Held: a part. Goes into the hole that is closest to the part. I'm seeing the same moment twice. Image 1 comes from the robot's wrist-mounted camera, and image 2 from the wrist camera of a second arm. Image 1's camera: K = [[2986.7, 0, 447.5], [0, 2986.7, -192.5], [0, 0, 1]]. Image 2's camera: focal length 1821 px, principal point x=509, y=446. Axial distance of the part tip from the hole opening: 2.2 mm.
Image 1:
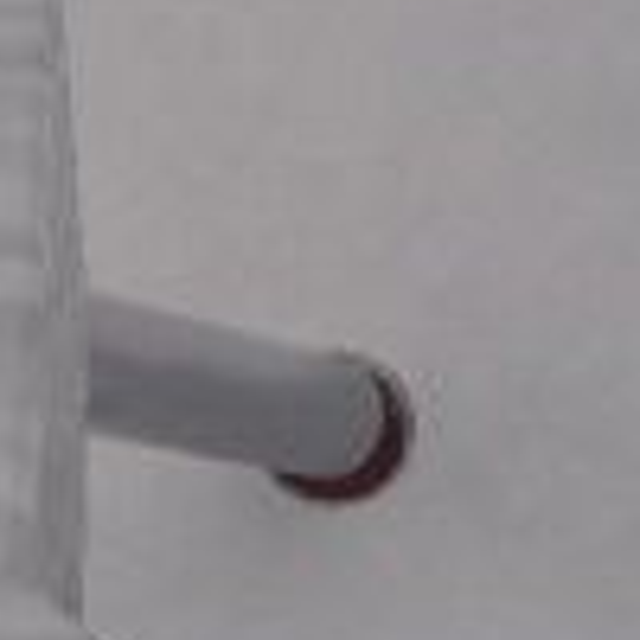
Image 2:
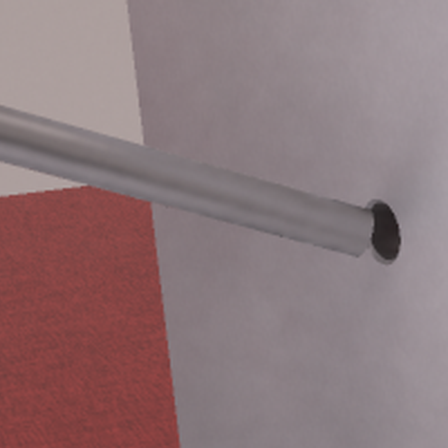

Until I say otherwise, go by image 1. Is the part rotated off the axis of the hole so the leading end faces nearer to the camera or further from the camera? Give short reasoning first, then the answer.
Leading end at x=326, y=416
10 mm back along its center line: x=219, y=392
If it were straight, that would be at x=317, y=333
The difference has a component of 37.9 px nearer to the camera
At about 24.37 px/mm, that's 37.9 / 24.37 = 1.6 mm
Its back end leans asin(1.6 / 10) = 9° that way, so its leading end points further from the camera
=> further

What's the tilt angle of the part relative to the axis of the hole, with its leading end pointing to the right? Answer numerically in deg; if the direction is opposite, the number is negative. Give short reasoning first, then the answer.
Leading end at x=326, y=416
10 mm back along its center line: x=219, y=392
If it were straight, that would be at x=317, y=333
The difference has a component of 104.3 px to the left
At about 25.58 px/mm, that's 104.3 / 25.58 = 4.1 mm
Its back end leans asin(4.1 / 10) = 24° that way, so its leading end points to the right
=> 24
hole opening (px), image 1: x=335, y=427
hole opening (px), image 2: x=381, y=232
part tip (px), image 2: x=362, y=233
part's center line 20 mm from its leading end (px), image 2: x=181, y=183
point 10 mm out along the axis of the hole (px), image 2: x=300, y=249
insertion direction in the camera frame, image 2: [0.78, -0.25, 0.57]
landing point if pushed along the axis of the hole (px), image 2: x=379, y=229
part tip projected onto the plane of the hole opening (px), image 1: x=328, y=433
